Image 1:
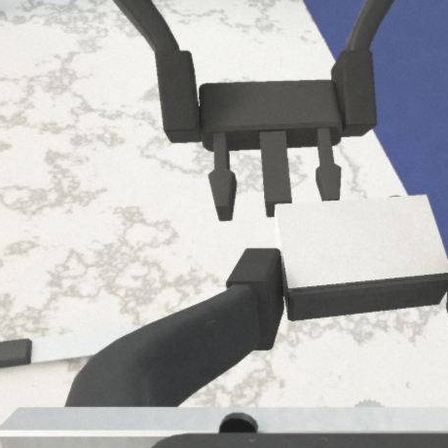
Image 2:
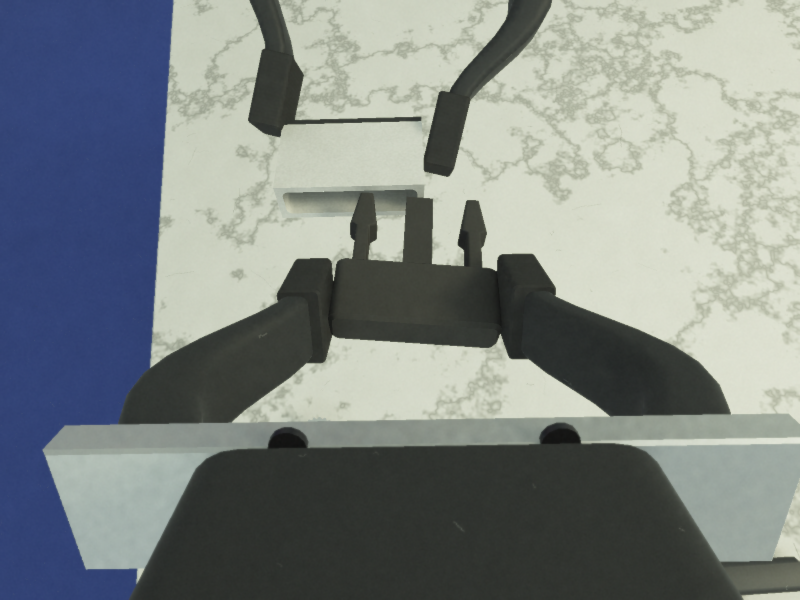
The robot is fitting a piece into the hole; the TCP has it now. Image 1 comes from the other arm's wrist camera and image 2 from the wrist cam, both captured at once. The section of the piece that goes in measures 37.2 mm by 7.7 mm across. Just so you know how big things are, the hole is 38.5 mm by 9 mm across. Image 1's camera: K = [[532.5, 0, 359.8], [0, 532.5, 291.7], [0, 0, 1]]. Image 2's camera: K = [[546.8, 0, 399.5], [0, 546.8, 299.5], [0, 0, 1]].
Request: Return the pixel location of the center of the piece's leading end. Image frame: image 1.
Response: [279, 210]
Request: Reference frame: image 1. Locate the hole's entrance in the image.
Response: [350, 214]
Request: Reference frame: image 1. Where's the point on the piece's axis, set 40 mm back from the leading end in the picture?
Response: [269, 99]
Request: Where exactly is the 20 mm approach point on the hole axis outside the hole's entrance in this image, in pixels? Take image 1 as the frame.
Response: [337, 161]
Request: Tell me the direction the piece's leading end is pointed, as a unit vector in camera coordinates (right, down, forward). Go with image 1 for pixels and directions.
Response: [0.13, 0.91, -0.40]
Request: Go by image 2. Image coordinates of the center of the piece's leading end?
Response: [418, 206]
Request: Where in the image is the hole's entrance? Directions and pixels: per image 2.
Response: [350, 201]
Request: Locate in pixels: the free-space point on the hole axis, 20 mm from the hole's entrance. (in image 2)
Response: [348, 258]
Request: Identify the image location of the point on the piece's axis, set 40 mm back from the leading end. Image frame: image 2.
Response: [414, 322]
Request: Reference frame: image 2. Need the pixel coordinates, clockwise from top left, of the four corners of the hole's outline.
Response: [281, 192], [417, 189], [417, 210], [287, 213]
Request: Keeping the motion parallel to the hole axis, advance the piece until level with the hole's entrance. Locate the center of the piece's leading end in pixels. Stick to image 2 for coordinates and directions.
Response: [418, 199]
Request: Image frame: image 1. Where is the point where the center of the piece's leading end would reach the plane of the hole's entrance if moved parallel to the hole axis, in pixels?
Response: [280, 218]
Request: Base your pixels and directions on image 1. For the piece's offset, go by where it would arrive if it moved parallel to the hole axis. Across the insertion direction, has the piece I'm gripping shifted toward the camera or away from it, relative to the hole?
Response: It has shifted toward the camera.
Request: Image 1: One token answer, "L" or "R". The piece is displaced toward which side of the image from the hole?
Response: L
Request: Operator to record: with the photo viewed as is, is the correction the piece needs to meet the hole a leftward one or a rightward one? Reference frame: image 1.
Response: Rightward
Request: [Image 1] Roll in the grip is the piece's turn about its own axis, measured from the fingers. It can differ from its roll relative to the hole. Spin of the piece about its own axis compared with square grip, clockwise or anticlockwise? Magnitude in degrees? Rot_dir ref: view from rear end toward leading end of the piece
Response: Clockwise, 4 degrees
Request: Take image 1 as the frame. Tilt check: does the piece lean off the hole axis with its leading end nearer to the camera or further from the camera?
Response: Further
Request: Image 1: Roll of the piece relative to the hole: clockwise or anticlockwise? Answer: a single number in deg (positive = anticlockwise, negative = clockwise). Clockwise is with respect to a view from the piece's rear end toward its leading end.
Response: -4
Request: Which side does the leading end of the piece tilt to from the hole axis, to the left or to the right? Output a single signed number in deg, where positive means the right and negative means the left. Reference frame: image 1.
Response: -4
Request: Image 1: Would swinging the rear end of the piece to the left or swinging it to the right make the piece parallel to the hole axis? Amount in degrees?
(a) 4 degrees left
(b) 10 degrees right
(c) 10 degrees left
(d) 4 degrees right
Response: a
